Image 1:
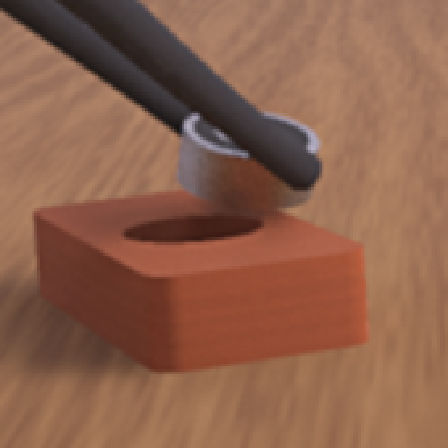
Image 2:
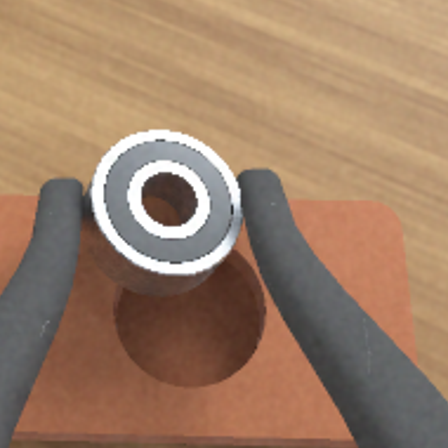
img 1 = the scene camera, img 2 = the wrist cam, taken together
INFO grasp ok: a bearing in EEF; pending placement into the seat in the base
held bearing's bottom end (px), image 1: (244,183)
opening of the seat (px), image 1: (193,229)
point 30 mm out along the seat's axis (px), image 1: (182,73)
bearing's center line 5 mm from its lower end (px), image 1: (247,159)
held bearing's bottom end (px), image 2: (153,223)
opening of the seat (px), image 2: (189,307)
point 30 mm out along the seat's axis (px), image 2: (195,263)
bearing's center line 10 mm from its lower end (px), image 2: (168,200)
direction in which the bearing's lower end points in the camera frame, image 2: [-0.24, 0.53, 0.81]
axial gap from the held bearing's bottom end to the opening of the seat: 0.0063 m
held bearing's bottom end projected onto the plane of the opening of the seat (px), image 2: (153,233)
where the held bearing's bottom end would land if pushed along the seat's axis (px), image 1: (246,215)
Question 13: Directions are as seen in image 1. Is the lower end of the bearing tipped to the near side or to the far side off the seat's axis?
far side
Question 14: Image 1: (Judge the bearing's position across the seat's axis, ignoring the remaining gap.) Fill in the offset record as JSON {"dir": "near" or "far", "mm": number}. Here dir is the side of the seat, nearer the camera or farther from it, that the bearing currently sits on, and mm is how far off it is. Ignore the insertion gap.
{"dir": "far", "mm": 10.6}
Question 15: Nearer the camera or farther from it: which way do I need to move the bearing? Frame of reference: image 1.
Nearer the camera.
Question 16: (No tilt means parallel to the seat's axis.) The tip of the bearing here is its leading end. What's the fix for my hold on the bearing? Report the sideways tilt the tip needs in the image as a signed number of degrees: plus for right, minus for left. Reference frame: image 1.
10°
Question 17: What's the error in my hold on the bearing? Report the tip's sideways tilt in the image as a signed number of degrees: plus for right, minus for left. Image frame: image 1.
-10°
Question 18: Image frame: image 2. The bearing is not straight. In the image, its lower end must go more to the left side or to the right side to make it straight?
right
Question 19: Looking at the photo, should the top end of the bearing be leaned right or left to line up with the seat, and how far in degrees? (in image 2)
Left, 15°
